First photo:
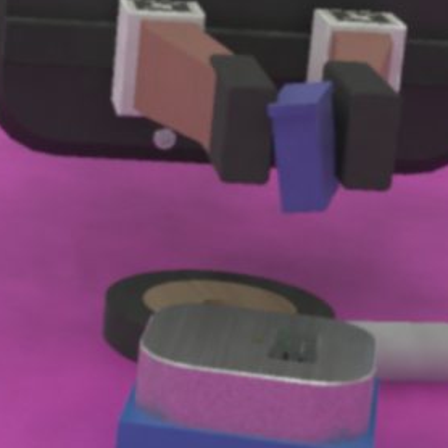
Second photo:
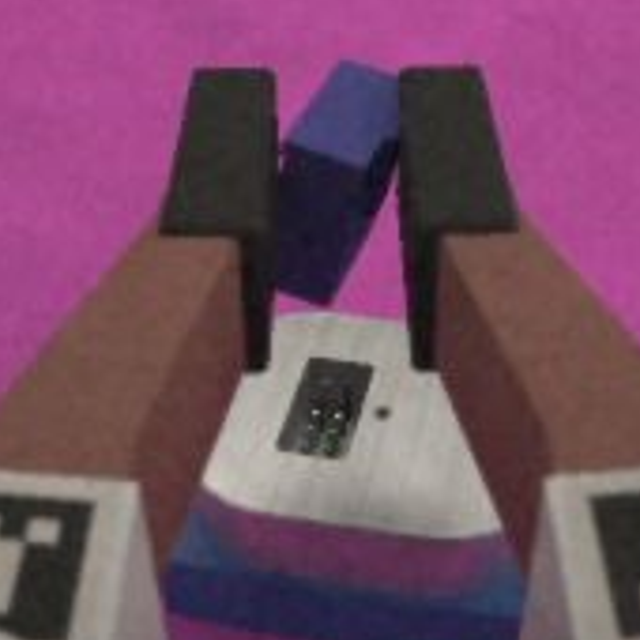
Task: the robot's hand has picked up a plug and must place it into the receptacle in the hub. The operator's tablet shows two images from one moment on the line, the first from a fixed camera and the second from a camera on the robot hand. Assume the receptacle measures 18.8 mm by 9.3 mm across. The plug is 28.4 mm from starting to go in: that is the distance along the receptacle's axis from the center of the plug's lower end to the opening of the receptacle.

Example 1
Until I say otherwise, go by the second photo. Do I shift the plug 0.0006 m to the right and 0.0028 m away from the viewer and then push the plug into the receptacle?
No. Tilt the plug's upper end 11 deg to the left and 2 deg away from the viewer, pivoting on its leading end. Turn it 5 deg anticlockwise, as seen from its upper end. Then make that move, and guide it straight in.
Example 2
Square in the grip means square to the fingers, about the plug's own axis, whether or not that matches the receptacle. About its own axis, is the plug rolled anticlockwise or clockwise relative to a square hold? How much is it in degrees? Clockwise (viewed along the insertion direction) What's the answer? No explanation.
clockwise, 19 deg
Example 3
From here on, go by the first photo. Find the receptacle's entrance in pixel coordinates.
(294, 345)
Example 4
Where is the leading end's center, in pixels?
(310, 200)
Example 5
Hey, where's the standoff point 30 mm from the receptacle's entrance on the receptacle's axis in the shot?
(311, 195)
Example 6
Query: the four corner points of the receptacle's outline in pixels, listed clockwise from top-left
(274, 327), (321, 333), (315, 364), (266, 357)
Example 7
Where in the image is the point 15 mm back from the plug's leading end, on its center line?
(303, 123)
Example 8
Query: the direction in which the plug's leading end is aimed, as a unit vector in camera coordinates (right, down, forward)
[0.14, 0.96, 0.26]
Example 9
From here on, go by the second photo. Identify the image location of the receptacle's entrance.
(326, 406)
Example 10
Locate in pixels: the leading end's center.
(318, 254)
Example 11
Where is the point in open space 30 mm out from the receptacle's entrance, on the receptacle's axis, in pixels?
(323, 228)
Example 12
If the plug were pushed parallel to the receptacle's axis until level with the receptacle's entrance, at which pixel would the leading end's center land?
(322, 420)
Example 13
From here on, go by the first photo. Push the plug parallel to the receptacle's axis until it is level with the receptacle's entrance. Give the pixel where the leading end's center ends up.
(295, 340)
